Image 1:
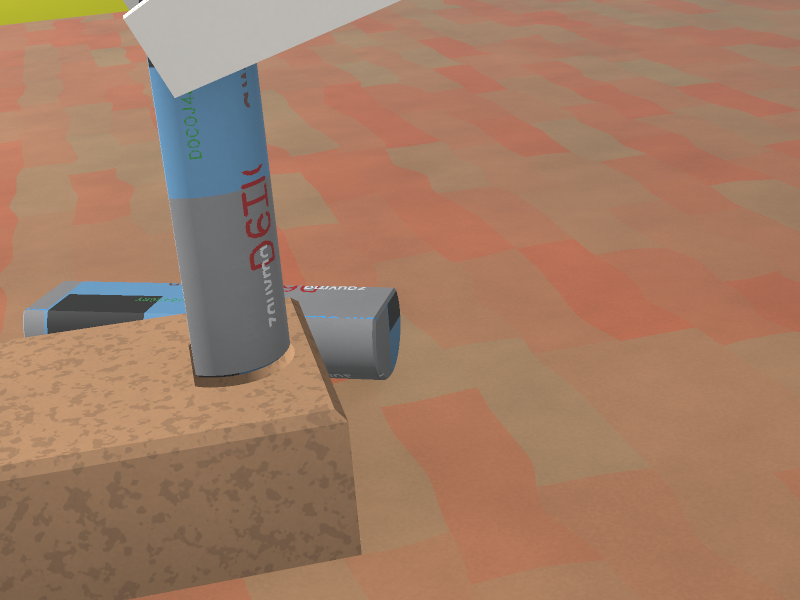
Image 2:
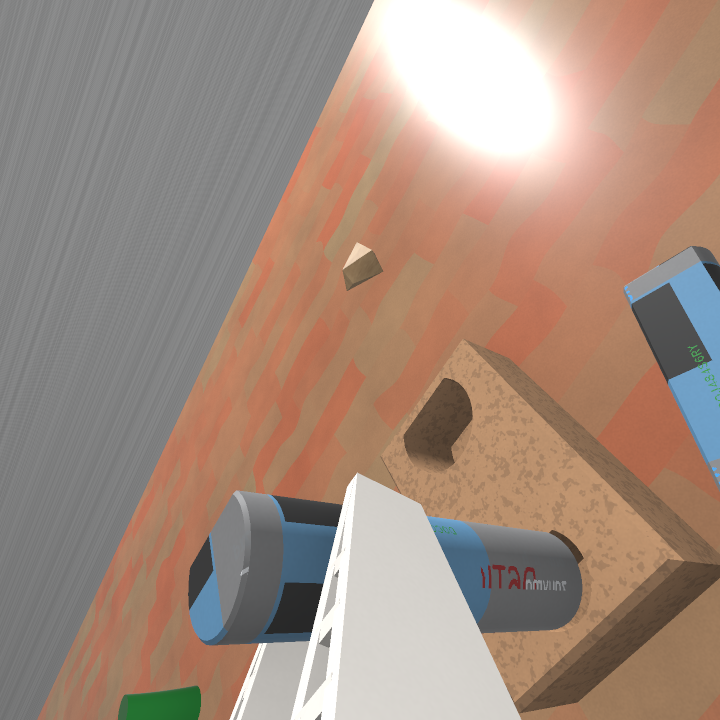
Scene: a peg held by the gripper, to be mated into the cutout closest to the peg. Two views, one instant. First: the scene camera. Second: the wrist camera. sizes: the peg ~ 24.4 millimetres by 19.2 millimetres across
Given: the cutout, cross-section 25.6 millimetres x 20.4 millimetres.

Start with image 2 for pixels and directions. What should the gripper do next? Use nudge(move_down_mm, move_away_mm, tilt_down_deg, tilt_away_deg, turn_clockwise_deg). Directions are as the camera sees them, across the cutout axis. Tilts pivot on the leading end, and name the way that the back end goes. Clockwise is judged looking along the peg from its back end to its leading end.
nudge(-0.2, -0.4, 0, 0, 0)
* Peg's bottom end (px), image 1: x=228, y=351
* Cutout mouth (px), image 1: x=230, y=358
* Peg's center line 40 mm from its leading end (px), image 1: x=200, y=154
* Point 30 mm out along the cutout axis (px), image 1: x=209, y=213
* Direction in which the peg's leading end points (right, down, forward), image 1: [0.07, 0.93, 0.37]
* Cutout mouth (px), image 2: x=545, y=578
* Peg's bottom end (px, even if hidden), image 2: x=540, y=578
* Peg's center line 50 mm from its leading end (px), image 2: x=401, y=571
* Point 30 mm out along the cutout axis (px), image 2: x=470, y=574
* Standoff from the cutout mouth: 1.7 mm
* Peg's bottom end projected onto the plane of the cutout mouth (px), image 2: x=544, y=578
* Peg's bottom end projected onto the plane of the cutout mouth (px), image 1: x=229, y=359
